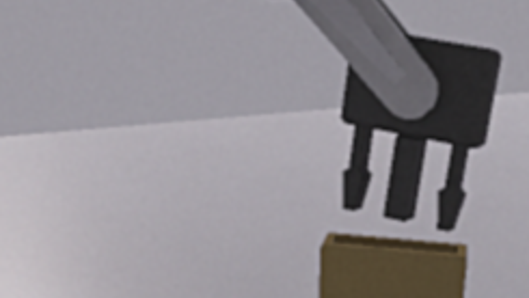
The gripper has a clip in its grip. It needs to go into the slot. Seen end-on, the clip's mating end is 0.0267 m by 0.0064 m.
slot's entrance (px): (395, 244)
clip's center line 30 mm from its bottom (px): (421, 75)
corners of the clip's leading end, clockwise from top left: (341, 209), (351, 206), (455, 228), (448, 232)
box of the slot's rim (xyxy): [331, 234, 458, 253]
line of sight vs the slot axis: 74°
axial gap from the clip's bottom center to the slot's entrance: 5.6 mm
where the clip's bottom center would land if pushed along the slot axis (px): (396, 244)
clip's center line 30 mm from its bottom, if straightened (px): (408, 74)
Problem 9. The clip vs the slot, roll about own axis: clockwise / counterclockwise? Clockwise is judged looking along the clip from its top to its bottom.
clockwise
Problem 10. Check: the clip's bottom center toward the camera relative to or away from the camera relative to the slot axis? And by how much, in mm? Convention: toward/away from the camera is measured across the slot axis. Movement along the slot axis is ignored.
0.0 mm
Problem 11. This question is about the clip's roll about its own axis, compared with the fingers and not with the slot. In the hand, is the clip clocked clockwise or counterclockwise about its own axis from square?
clockwise
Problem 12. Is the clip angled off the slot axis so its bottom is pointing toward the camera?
yes
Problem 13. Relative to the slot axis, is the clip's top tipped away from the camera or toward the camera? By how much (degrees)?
away, 5°
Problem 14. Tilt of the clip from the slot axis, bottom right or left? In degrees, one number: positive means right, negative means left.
-5
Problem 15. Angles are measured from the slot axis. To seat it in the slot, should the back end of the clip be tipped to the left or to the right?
left
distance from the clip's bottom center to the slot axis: 0.2 mm
